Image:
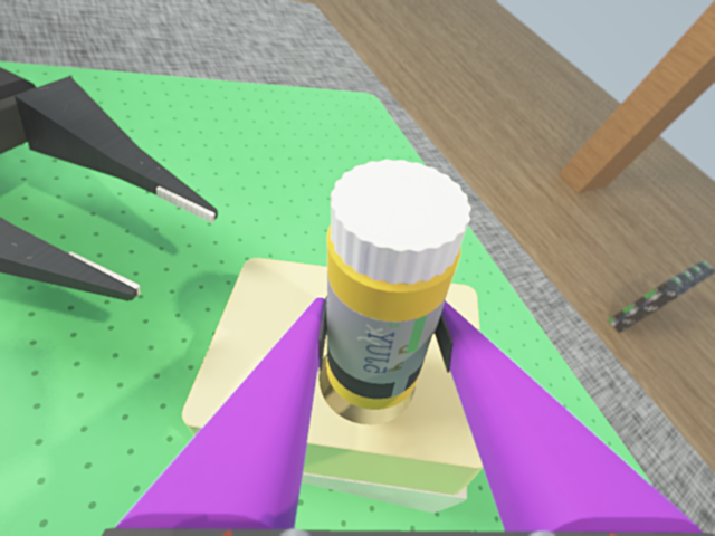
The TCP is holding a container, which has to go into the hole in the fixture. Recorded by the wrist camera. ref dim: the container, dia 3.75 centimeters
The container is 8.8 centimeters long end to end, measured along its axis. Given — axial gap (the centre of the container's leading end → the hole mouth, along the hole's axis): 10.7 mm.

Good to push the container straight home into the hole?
Yes. It's lined up and straight, so guide it straight in.
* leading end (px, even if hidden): [372, 367]
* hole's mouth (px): [367, 376]
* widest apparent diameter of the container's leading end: 82 px
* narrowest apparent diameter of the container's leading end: 73 px
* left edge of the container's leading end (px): [332, 360]
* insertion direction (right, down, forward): [-0.06, 0.67, 0.74]
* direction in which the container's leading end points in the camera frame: [-0.06, 0.67, 0.74]
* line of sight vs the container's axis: 29°
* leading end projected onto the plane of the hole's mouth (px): [370, 379]
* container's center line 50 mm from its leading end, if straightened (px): [385, 292]
